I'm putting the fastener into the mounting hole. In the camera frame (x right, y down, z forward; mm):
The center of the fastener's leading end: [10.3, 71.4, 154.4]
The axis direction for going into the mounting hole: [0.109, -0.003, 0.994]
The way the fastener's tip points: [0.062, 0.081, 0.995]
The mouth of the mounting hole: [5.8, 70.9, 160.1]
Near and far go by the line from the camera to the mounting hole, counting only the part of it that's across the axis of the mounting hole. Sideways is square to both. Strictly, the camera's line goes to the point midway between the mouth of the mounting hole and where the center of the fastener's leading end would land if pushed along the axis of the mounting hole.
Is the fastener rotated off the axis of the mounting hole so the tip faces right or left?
left
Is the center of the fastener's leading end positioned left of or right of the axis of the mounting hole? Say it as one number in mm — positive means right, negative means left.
5.1
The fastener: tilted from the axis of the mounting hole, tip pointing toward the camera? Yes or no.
no
